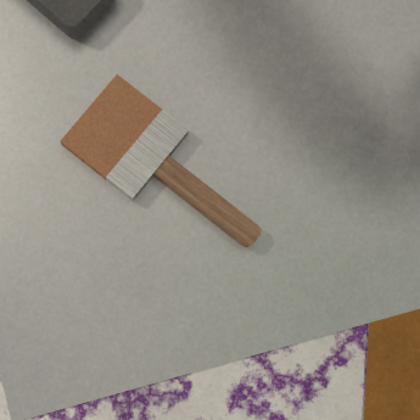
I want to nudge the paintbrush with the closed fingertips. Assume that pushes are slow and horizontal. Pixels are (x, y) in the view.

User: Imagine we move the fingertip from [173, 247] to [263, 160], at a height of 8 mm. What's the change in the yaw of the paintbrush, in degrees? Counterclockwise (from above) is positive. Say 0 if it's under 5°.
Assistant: 39
